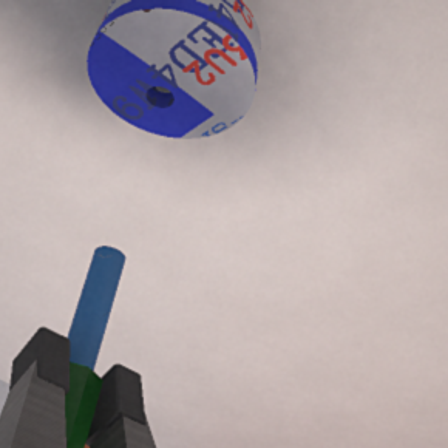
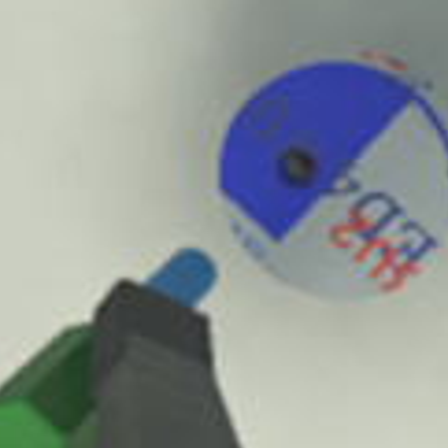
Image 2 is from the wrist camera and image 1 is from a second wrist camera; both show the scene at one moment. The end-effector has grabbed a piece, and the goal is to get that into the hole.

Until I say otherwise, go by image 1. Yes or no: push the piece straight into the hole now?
Yes. It's lined up and straight, so push it straight in.
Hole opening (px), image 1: [159, 97]
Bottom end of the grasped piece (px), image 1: [110, 255]
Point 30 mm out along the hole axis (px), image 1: [142, 154]
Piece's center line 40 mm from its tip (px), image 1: [71, 381]
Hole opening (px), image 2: [296, 169]
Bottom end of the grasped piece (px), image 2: [192, 271]
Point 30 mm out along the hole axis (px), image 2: [259, 205]
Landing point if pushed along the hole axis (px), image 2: [297, 167]
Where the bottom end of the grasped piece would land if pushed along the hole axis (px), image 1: [158, 96]
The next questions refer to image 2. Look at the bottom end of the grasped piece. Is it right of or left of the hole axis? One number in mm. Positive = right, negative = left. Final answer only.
0
